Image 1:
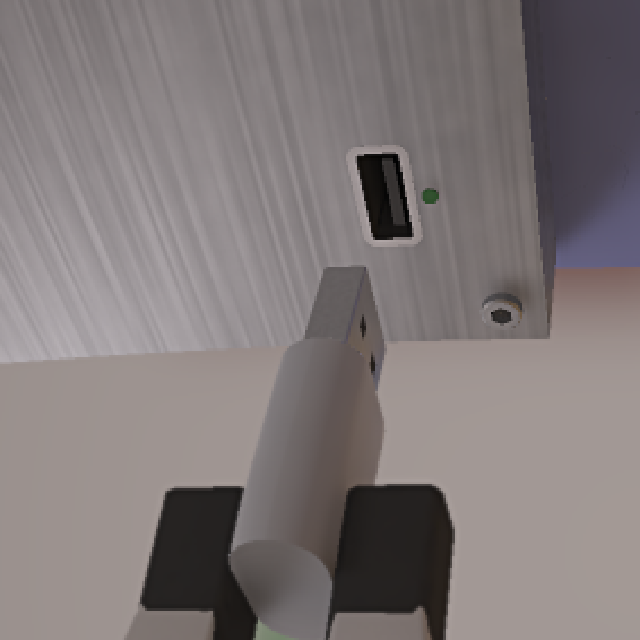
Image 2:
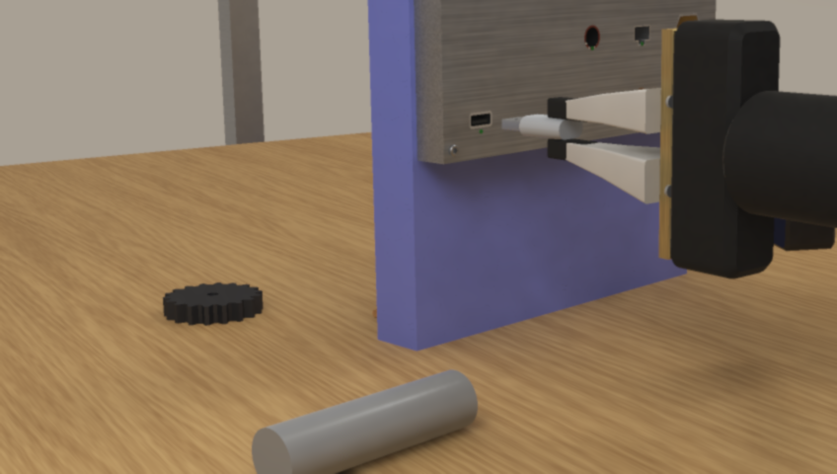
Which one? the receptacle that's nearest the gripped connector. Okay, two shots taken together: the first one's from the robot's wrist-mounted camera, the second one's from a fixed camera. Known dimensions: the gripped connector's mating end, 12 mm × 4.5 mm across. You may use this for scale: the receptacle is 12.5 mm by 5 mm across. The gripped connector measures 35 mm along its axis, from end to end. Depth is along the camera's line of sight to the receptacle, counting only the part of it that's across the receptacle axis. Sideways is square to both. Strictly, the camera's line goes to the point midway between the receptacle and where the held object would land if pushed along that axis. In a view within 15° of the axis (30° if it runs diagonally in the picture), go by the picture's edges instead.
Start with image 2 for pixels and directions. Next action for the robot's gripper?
It's lined up and straight, so slide it straight in.
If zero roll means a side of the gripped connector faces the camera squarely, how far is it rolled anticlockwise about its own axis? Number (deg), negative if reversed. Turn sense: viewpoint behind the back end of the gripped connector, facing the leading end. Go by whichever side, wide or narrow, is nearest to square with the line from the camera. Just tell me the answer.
9
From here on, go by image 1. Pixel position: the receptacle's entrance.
(385,197)
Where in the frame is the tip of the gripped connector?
(356,308)
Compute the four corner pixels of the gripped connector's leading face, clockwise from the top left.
(323,265), (366,263), (387,348), (346,350)
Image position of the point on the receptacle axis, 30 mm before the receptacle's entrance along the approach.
(335,384)
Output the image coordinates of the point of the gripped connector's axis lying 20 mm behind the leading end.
(319,456)
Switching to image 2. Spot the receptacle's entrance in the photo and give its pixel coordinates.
(480,119)
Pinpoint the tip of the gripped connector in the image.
(510,123)
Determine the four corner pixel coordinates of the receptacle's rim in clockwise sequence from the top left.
(470,115), (490,112), (490,124), (470,126)
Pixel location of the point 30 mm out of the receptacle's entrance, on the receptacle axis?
(529,124)
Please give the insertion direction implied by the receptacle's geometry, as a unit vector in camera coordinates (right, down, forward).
[-0.68, -0.14, 0.72]
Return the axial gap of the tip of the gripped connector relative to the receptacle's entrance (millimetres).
19.0
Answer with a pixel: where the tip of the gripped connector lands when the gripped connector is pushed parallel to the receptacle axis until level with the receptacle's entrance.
(480,120)
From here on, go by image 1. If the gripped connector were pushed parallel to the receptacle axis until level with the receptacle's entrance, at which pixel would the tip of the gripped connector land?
(386,198)
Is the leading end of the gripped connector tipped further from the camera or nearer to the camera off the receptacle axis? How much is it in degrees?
0°
